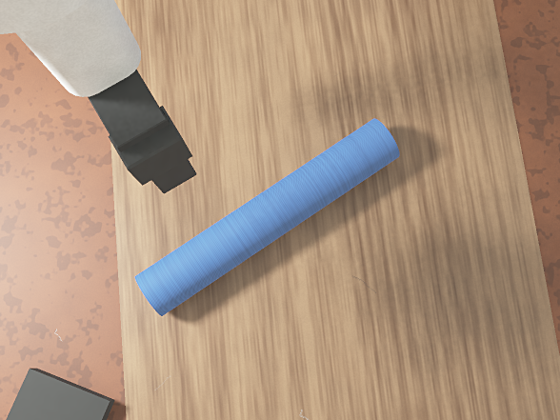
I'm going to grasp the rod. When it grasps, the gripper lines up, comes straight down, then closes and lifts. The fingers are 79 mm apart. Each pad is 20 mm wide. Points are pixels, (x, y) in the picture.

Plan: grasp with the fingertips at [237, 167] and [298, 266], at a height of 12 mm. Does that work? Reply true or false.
true
